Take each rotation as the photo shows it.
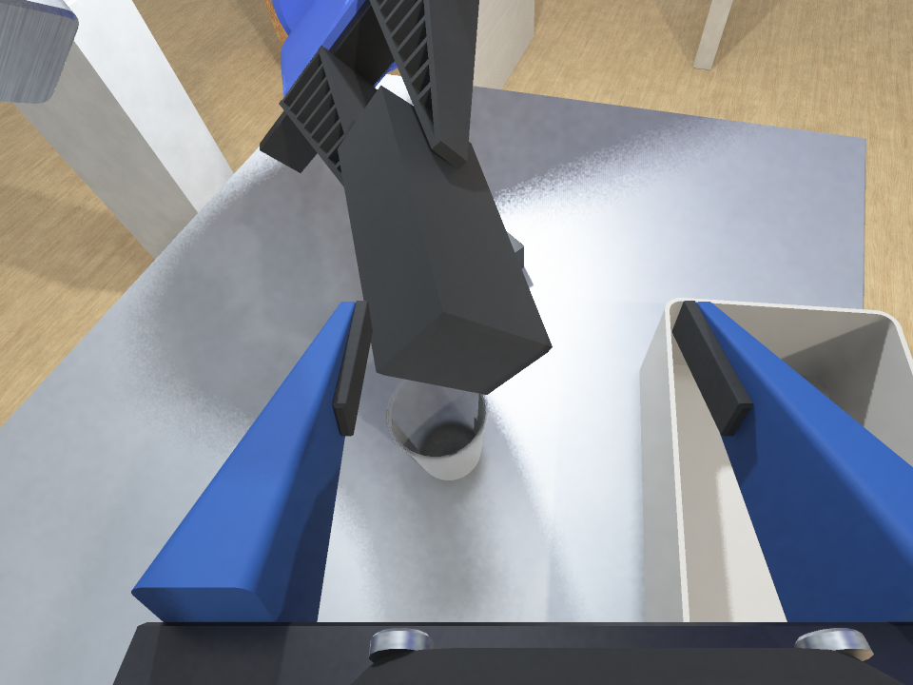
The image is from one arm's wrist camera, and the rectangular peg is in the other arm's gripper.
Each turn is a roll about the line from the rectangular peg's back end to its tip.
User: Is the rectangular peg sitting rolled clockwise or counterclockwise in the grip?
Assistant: counterclockwise
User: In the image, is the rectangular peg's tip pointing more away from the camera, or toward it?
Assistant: toward
